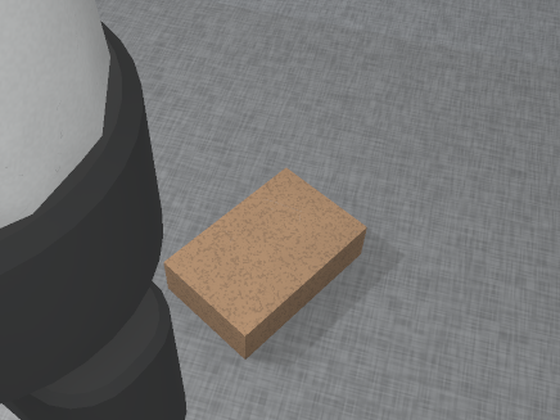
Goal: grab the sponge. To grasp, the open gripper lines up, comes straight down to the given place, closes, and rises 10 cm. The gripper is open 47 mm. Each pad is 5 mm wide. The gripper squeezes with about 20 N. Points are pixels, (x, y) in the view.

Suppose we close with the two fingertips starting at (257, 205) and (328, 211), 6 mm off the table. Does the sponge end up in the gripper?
No
